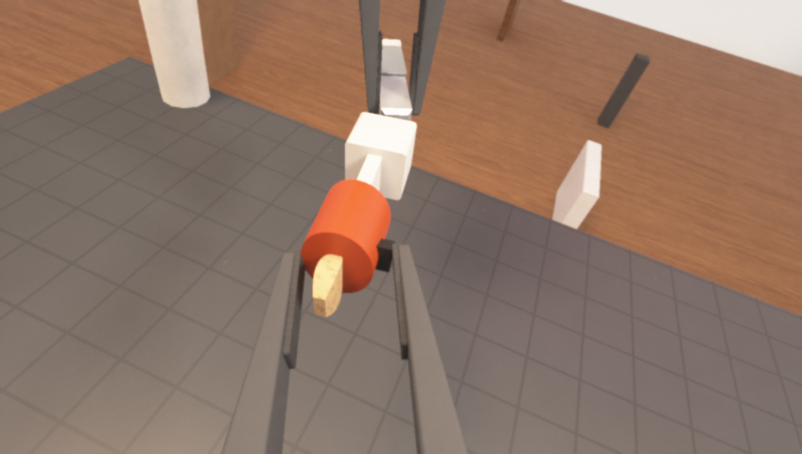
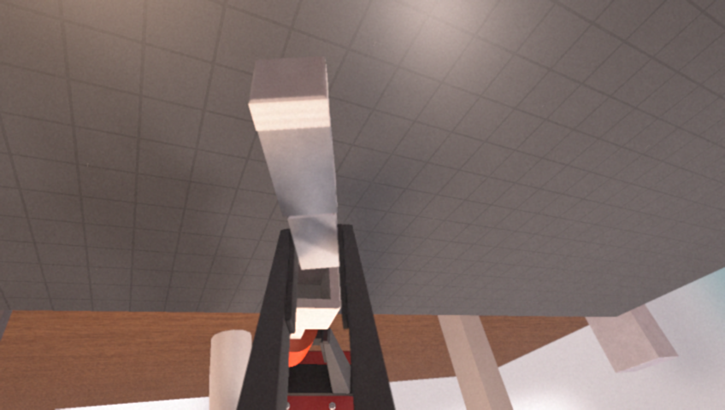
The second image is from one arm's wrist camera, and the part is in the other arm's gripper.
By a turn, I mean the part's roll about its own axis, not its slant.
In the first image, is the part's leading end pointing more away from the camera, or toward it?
Away

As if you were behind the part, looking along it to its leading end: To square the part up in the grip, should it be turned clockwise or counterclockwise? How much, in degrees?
Counterclockwise, 6 deg
